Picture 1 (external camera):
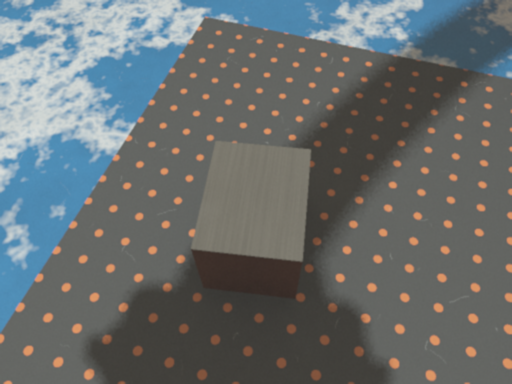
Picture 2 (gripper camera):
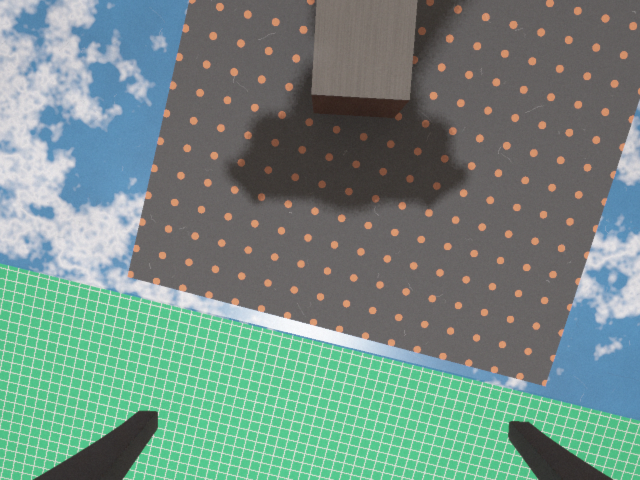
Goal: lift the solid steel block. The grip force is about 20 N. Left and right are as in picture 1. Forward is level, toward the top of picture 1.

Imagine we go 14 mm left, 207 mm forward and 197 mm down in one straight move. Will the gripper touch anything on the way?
Yes.
